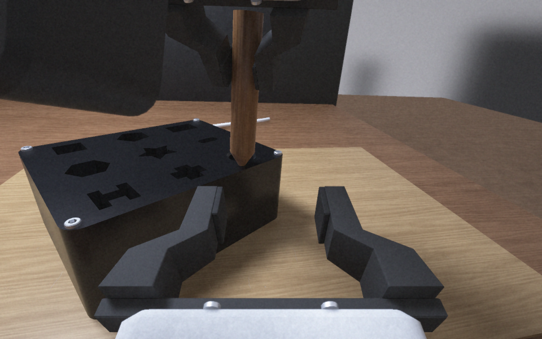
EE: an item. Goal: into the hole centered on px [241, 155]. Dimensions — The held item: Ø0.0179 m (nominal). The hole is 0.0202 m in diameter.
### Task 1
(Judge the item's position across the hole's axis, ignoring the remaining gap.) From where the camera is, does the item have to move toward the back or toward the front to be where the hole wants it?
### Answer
back
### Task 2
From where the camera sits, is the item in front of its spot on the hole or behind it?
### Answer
in front
